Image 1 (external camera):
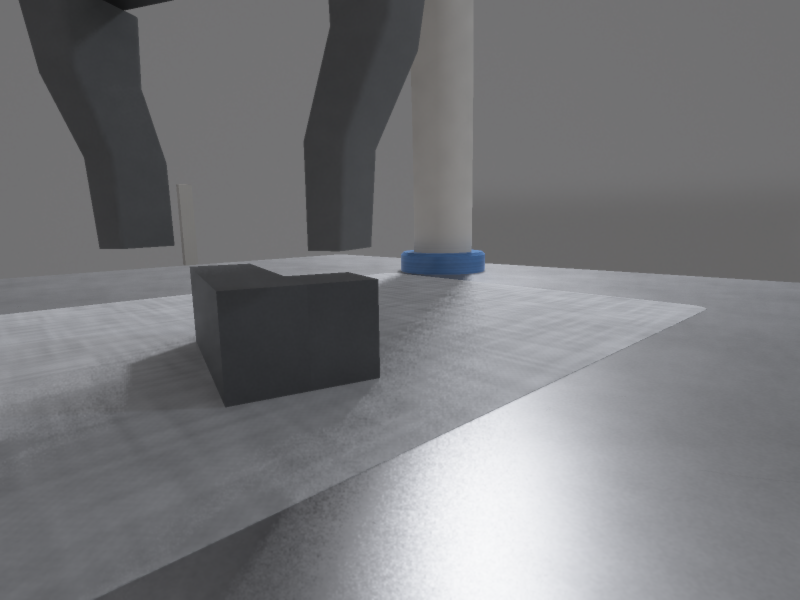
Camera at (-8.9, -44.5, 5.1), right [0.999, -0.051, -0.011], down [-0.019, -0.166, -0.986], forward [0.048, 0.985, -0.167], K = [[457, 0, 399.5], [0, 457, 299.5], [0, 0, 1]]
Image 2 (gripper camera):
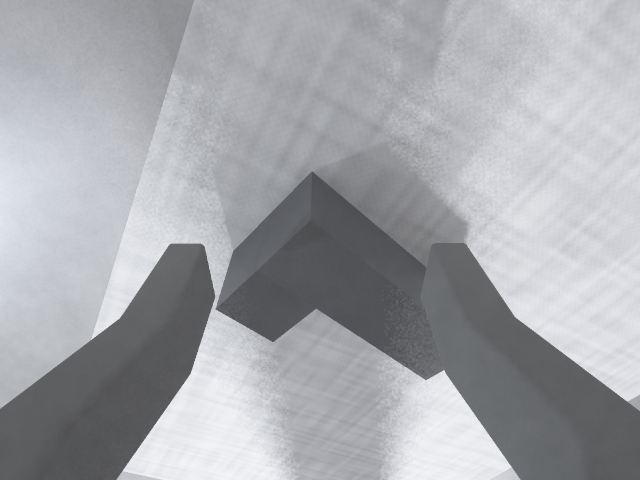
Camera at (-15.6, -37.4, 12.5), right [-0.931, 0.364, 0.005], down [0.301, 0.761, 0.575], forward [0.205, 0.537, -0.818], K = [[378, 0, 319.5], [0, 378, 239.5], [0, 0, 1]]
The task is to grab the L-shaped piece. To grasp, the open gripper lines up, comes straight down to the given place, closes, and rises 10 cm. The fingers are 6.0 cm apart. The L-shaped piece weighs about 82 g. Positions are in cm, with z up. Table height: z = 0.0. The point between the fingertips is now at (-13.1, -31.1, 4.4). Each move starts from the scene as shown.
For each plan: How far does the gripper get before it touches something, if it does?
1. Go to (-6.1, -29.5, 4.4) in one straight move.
All the way
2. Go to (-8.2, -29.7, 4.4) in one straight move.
All the way
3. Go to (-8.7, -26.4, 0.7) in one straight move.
About 2.2 cm
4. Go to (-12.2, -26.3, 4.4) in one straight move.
All the way
